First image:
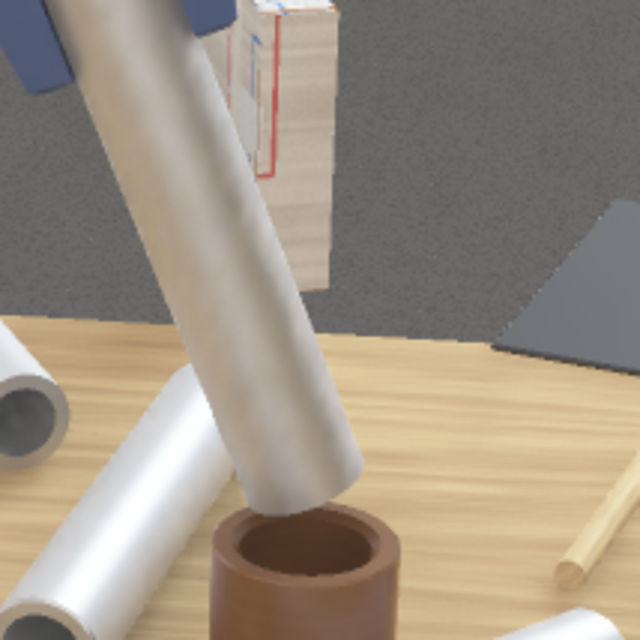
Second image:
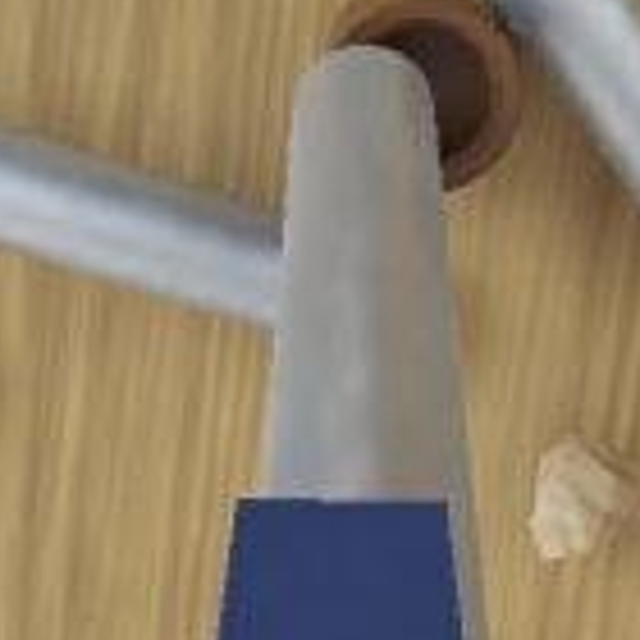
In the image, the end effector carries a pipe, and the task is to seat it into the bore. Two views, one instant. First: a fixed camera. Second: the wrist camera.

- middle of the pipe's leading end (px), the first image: (305, 481)
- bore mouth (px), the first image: (305, 540)
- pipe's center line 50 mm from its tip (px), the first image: (191, 192)
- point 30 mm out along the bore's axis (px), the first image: (312, 356)
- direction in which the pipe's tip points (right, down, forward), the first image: [0.37, 0.86, 0.35]
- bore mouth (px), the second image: (422, 97)
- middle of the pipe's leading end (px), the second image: (363, 105)
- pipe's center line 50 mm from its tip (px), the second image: (367, 395)
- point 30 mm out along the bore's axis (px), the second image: (436, 154)
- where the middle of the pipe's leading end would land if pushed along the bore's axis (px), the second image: (363, 95)
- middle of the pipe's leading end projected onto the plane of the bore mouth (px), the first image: (304, 515)

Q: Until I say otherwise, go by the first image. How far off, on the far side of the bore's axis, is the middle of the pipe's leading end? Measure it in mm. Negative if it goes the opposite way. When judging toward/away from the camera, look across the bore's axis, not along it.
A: 8.2

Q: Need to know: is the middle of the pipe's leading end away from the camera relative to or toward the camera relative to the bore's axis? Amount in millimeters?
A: away, 8.2 mm

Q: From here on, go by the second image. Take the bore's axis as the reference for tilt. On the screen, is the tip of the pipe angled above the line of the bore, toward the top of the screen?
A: Yes

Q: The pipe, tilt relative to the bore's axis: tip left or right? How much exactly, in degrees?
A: left, 0.2°
